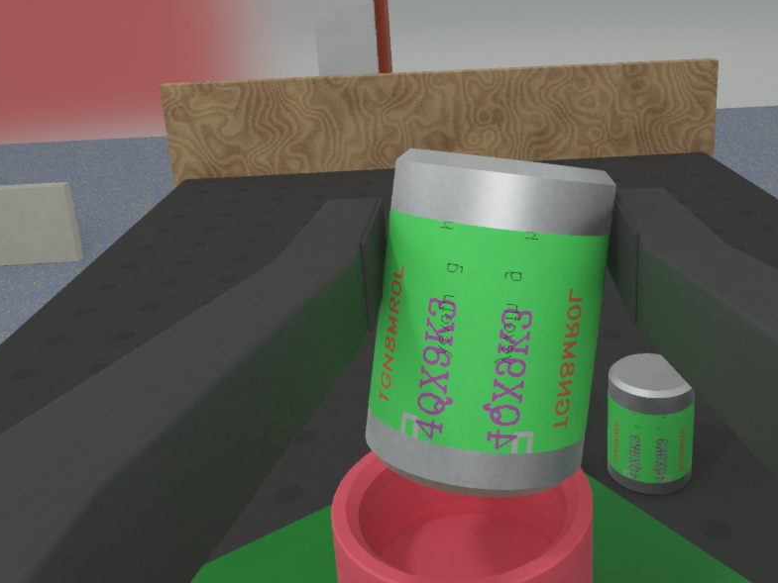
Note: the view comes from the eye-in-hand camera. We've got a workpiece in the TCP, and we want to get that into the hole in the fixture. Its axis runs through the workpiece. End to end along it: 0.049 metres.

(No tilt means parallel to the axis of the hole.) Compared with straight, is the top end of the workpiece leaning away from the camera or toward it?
Away

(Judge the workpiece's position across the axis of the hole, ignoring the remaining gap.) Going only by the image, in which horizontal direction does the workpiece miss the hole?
Rightward

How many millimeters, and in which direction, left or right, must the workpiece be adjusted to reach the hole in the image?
2 mm, left

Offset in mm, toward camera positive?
7 mm

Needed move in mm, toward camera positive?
-7 mm

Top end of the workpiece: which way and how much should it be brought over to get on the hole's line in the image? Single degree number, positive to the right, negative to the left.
-9°
